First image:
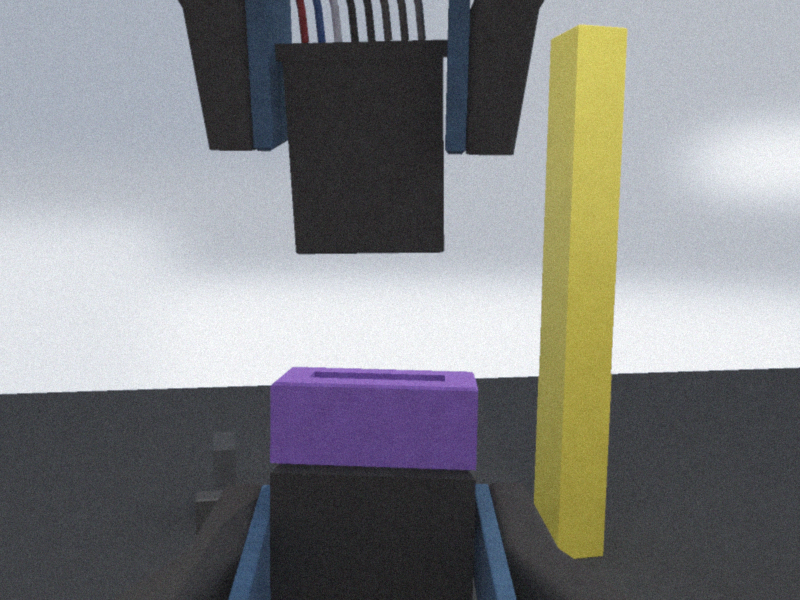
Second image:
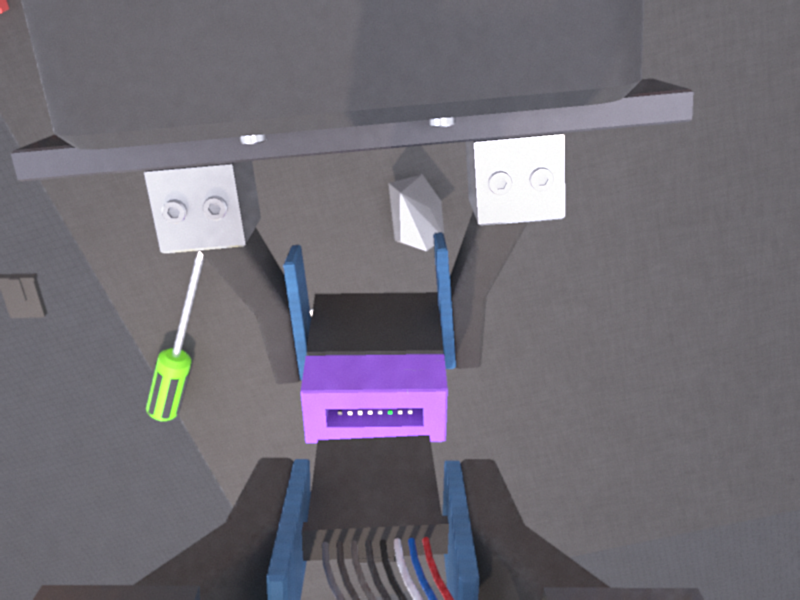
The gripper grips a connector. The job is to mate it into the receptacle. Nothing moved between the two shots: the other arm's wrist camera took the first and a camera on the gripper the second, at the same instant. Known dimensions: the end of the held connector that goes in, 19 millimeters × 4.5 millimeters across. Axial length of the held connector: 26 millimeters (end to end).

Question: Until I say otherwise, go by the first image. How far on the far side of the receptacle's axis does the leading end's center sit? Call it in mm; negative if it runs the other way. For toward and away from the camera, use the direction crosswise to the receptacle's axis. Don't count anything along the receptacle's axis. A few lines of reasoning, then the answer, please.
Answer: The first image: leading end at (371, 249), receptacle at (378, 376)
The second image: leading end at (374, 448), receptacle at (374, 417)
Let g be the gap along the axis, d the offset away from the first image's camera, and s the offset to the right in the first image
s ≈ -1.2 mm
In the first image it looks 16.4 mm out along the axis: 0.98 g + 0.18 d = 16.4
In the second image it looks 5.1 mm out along the axis: 0.67 g + 0.73 d + 0.09 s = 5.1
Solving: g = 18.6 mm, d = -9.9 mm
Answer: -9.9
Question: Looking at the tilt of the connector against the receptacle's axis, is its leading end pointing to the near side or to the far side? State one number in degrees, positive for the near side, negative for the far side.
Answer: -14
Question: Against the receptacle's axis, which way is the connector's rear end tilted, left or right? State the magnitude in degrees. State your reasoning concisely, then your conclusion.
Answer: Leading end at (371, 249)
20 mm back along its center line: (365, 91)
If it were straight, that would be at (373, 93)
The difference has a component of 7.9 px left
At about 7.99 px/mm, that's 7.9 / 7.99 = 1.0 mm
Its rear end leans asin(1.0 / 20) = 3° that way, so its leading end points right
Answer: 3° left
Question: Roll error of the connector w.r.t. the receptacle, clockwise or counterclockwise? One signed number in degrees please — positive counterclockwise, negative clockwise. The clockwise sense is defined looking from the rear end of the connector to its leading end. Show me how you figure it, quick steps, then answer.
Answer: Across its leading end, its midline runs from (298, 250) to (444, 248)
Matched to the receptacle, that would run from (299, 250) to (444, 249)
So it's rolled about 1° counterclockwise
Answer: 1
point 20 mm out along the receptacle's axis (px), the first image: (380, 238)
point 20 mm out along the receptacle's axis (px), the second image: (373, 495)
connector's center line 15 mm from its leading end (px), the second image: (374, 498)
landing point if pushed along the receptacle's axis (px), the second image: (375, 379)
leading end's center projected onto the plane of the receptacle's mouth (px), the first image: (368, 389)
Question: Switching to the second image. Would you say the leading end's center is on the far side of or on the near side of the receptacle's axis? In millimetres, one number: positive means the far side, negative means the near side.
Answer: -9.9
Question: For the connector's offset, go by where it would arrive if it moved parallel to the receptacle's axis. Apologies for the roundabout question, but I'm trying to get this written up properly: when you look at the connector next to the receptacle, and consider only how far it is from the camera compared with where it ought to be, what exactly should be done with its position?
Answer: Move it farther from the camera
